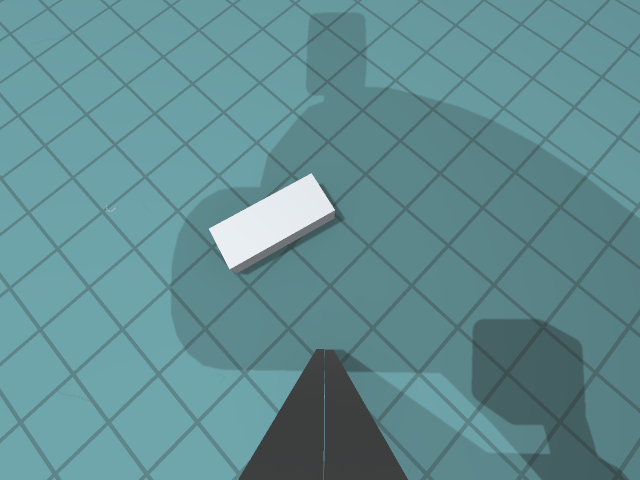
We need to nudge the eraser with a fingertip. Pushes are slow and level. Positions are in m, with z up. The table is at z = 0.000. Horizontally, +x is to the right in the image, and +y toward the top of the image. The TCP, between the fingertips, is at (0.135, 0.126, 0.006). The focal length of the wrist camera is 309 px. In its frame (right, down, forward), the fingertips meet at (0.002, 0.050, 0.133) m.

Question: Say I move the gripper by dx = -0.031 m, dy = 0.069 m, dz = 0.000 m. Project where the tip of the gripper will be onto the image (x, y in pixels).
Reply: (261, 206)

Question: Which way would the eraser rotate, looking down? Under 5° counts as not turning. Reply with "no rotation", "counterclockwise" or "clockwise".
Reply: clockwise
